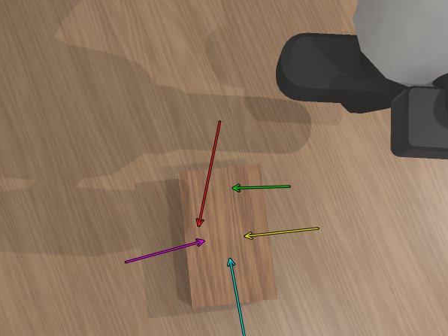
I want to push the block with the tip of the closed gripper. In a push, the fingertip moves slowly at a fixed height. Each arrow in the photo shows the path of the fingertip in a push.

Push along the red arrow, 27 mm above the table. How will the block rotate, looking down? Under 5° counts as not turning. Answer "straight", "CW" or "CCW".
CCW
